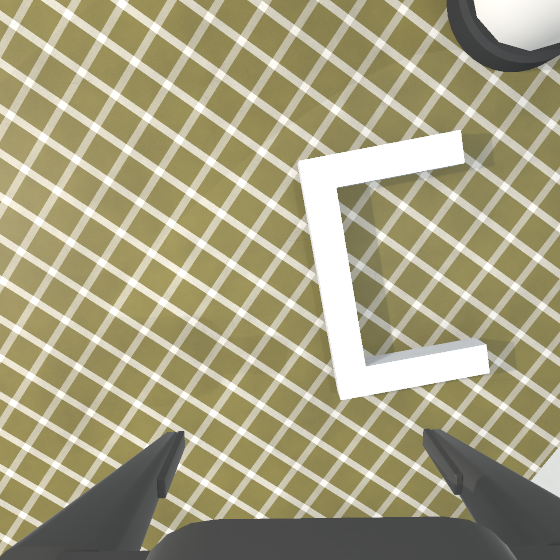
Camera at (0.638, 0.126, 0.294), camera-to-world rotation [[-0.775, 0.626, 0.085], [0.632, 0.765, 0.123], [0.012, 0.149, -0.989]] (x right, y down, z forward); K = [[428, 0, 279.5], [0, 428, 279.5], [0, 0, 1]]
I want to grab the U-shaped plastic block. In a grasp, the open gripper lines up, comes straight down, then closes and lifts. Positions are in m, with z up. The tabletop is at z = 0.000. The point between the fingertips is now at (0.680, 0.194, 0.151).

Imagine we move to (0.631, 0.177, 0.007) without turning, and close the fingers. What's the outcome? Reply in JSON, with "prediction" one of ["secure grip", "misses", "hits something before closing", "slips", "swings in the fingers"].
{"prediction": "secure grip"}

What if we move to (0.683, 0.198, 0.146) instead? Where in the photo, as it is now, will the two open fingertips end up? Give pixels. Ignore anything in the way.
(189, 444) and (417, 442)

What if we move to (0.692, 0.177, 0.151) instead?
(126, 426) and (366, 423)

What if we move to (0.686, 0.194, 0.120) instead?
(189, 410) and (386, 408)
